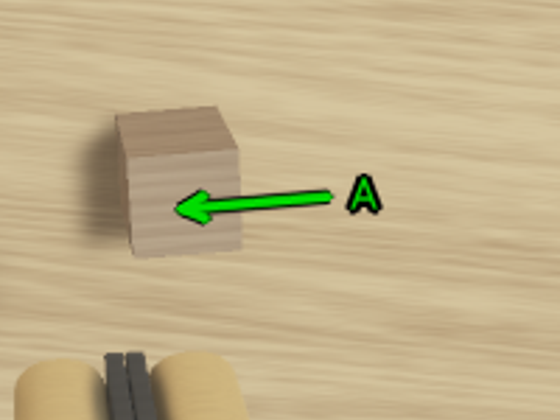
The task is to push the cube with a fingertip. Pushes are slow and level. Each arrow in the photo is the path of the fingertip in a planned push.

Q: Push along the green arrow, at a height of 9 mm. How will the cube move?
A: It slides, and turns clockwise by about 65° (seen from above).
